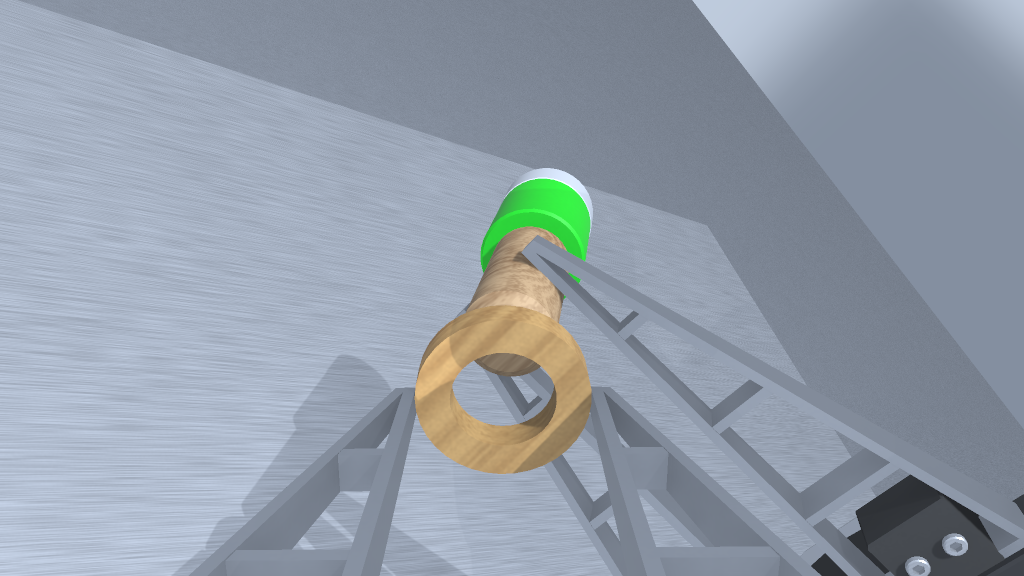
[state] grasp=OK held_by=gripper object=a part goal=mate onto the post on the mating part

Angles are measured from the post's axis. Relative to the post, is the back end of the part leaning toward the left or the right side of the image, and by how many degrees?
Toward the right side, 8 degrees
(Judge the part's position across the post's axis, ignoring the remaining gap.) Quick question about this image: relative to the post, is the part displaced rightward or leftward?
It's displaced rightward.
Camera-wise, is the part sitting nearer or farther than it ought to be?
farther
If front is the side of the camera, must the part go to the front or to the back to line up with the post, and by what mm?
To the front, 6 mm.
